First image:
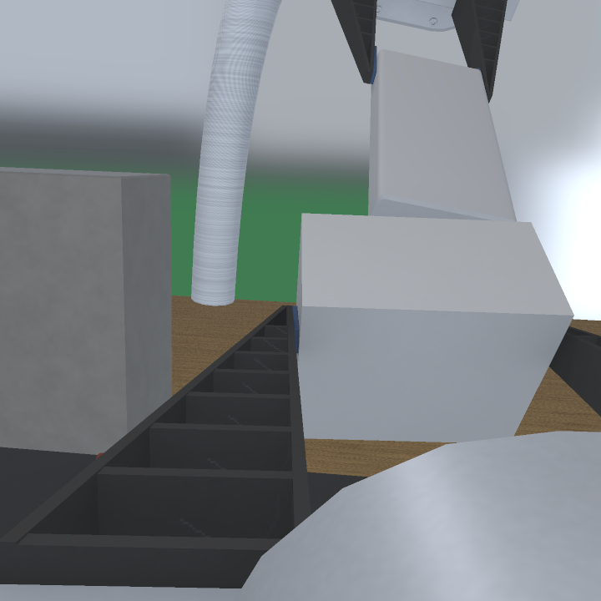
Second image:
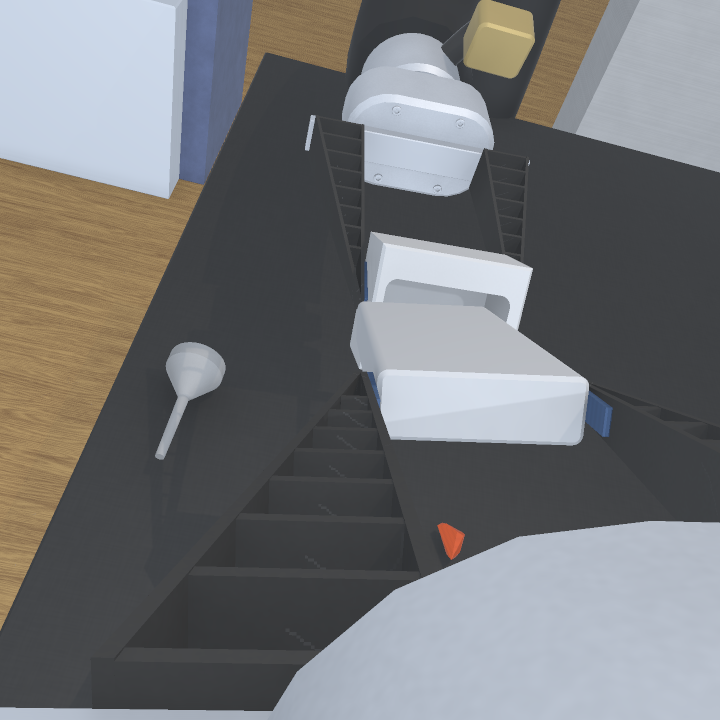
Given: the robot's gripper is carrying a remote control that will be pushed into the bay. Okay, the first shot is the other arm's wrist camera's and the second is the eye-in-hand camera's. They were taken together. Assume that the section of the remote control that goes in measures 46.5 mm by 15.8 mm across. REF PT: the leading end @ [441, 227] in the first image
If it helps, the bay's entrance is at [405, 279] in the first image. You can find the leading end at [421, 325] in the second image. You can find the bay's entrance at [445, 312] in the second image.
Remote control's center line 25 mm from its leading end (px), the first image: [436, 182]
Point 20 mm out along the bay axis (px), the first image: [397, 237]
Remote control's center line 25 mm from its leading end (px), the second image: [431, 338]
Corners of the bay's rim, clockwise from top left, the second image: [387, 277], [512, 297], [500, 346], [378, 328]
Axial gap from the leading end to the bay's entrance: 27.0 mm
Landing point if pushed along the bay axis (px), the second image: [407, 308]
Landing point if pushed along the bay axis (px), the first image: [457, 283]
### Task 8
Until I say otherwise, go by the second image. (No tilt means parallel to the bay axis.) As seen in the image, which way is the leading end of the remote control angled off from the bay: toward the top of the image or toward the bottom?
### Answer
bottom
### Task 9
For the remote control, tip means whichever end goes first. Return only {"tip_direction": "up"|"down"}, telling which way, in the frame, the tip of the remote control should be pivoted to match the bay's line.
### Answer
{"tip_direction": "up"}
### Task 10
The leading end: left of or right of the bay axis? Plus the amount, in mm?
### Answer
Left, 15.3 mm
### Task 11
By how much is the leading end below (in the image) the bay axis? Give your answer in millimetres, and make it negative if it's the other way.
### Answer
-2.1
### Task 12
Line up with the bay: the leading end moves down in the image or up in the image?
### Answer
Down
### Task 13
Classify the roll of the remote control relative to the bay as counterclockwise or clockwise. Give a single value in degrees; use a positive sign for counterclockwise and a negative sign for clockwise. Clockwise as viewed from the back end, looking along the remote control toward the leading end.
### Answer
7.2
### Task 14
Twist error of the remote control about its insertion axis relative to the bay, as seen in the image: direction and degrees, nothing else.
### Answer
counterclockwise 7.2°
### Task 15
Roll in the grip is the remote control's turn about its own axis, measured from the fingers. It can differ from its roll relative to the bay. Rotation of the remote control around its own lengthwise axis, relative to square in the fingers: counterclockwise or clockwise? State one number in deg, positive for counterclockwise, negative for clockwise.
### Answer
0.0
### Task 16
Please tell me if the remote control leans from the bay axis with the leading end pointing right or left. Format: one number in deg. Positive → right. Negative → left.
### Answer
4.4
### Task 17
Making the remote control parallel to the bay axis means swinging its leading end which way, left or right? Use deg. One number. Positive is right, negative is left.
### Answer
-4.4
